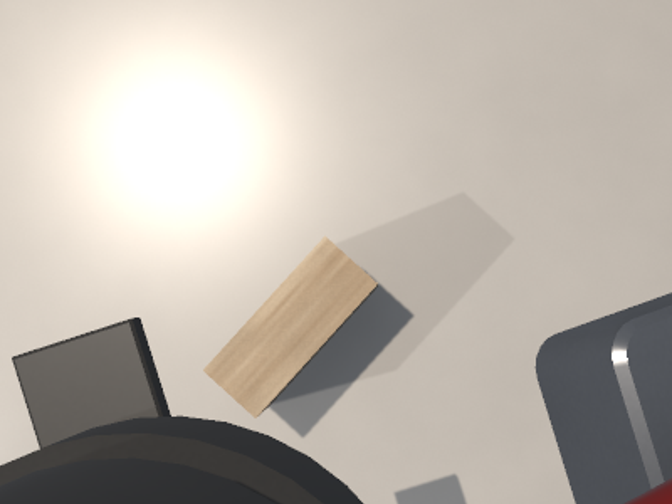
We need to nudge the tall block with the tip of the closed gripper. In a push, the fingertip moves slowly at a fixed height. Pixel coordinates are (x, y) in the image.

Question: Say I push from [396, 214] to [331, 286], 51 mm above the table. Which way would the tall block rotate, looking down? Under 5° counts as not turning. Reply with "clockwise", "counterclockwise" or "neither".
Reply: neither
